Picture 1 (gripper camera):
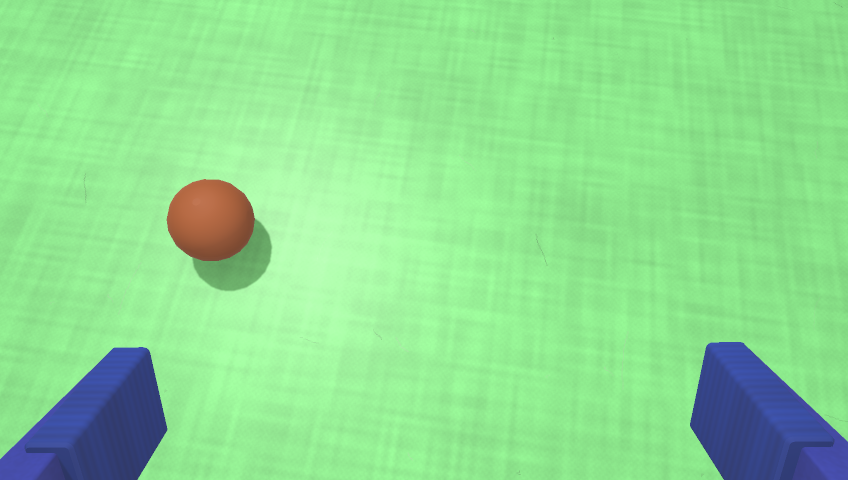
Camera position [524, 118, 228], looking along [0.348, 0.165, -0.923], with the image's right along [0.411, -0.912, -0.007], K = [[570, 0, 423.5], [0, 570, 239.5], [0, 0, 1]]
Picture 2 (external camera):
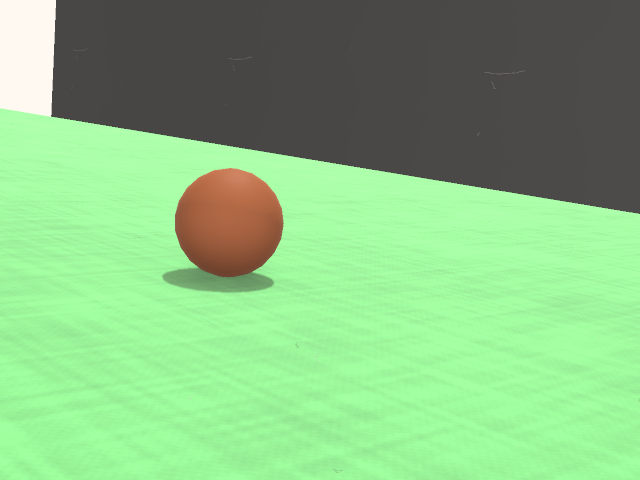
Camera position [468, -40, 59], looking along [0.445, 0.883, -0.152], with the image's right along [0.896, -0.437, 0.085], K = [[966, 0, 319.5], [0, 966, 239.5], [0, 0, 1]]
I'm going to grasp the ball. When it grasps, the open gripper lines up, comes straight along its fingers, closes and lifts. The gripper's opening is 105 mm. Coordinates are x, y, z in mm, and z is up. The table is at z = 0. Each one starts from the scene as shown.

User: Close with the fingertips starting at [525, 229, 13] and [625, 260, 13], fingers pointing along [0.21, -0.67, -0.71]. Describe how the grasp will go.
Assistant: It's held firmly, and lifts cleanly.

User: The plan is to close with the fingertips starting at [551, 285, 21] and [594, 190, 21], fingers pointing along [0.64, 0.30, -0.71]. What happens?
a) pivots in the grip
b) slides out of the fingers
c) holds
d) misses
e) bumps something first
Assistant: c

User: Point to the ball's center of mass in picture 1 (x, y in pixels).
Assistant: [211, 220]
